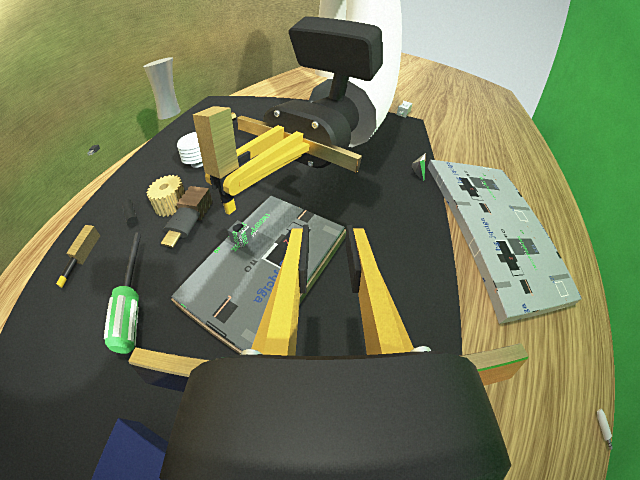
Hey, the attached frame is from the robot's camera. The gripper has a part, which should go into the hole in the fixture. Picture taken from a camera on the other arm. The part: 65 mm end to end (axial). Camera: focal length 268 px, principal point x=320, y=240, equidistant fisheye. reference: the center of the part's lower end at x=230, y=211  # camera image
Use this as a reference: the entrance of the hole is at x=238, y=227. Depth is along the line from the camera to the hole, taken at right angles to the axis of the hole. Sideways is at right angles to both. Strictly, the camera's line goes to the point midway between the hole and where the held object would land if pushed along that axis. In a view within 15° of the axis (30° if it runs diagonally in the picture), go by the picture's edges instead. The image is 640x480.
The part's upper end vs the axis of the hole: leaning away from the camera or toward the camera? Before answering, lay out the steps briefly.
Leading end at x=230, y=211
50 mm back along its center line: x=215, y=137
If it were straight, that would be at x=215, y=141
The difference has a component of 4.3 px away from the camera
At about 0.82 px/mm, that's 4.3 / 0.82 = 5.2 mm
Its upper end leans asin(5.2 / 50) = 6° that way, so its leading end points toward the camera
=> away
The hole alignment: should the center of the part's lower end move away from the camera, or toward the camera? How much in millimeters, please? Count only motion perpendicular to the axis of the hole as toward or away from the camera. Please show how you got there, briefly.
Leading end at x=230, y=211, hole at x=238, y=227
Gap along the axis ≈ 18.4 mm
Pushed straight in, it lands at x=235, y=230
Its miss has a component of 2.1 px toward the camera
Scale that way ≈ 1.04 px/mm
Offset = 2.1 / 1.04 = 2.0 mm
=> away, 2.0 mm
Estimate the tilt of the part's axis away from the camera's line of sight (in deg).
54°
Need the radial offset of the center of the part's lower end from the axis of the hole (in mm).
3.0 mm
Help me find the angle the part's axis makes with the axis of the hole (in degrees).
6°
